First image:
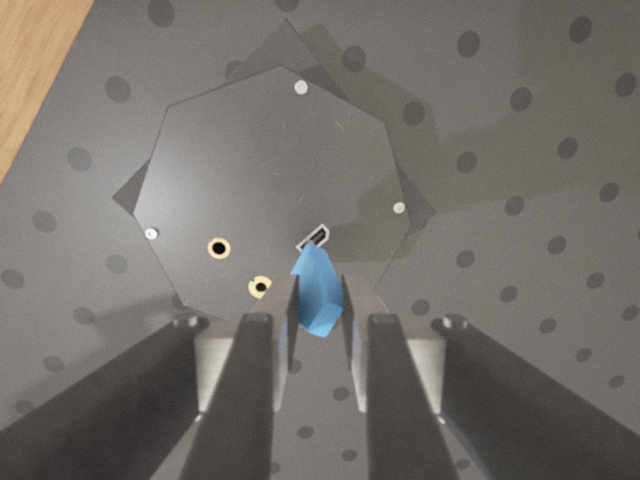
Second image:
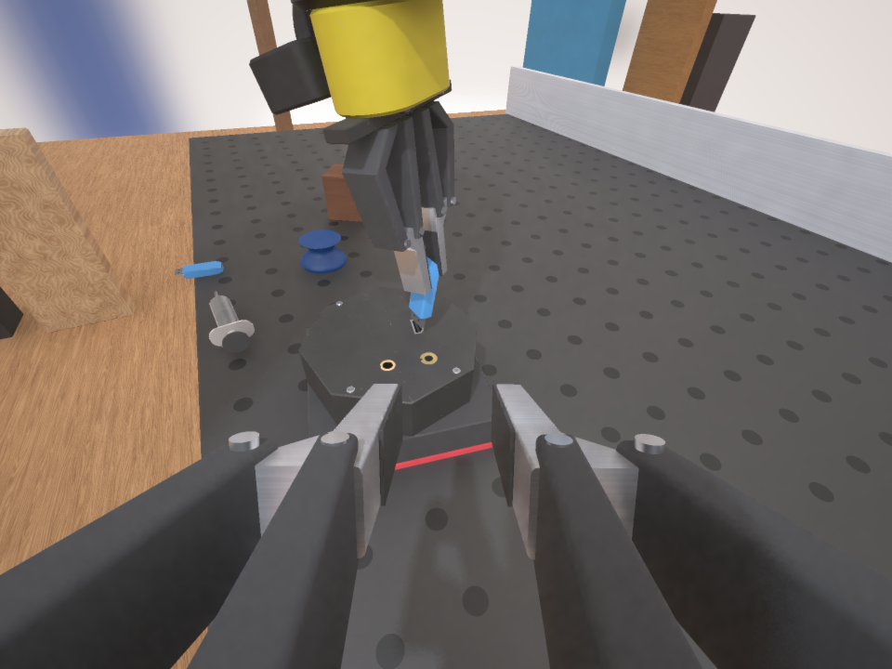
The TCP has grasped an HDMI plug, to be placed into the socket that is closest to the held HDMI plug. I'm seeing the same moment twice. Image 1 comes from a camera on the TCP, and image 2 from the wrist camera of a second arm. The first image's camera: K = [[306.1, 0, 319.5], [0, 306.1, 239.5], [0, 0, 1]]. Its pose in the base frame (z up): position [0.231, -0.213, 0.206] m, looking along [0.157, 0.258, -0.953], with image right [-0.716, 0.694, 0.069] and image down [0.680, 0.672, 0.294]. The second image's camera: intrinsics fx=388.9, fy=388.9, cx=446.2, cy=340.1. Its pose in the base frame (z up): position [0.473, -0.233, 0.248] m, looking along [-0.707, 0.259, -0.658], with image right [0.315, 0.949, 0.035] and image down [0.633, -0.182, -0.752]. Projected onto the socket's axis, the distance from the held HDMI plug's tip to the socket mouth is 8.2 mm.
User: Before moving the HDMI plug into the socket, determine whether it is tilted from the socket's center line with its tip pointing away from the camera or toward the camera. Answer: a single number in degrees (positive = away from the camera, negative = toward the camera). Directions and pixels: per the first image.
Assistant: -7

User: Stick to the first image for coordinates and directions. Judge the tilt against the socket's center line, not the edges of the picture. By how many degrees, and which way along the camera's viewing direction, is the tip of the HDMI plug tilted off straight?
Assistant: 7° toward the camera

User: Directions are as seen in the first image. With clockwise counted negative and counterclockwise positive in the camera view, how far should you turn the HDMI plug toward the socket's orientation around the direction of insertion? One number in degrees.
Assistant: -20°

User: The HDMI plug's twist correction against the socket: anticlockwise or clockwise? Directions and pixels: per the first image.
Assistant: The twist correction is clockwise.

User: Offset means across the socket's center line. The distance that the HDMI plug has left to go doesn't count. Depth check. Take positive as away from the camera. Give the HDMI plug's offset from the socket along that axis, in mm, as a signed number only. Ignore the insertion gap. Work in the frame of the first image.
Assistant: +3.0

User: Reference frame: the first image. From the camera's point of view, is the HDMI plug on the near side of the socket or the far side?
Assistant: The far side.

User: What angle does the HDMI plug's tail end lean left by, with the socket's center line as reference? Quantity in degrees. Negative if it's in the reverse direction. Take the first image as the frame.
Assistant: -5
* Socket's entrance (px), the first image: (314,240)
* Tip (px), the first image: (305,253)
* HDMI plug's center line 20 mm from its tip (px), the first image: (311,275)
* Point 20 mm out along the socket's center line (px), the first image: (316,255)
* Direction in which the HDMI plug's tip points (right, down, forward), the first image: [-0.17, -0.39, 0.90]
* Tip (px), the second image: (418,322)
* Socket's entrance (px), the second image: (417,326)
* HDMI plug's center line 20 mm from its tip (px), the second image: (422,298)
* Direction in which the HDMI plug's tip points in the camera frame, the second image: [-0.18, 0.77, 0.61]
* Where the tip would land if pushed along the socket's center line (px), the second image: (418,331)
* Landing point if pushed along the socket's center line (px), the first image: (304,248)
